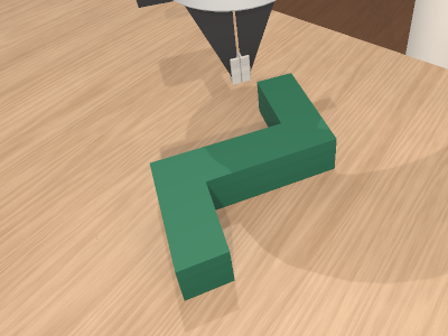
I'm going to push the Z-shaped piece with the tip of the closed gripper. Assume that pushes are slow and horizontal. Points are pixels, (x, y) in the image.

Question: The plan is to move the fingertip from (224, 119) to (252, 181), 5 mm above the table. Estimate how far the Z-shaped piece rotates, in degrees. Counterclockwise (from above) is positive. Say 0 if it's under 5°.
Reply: 0
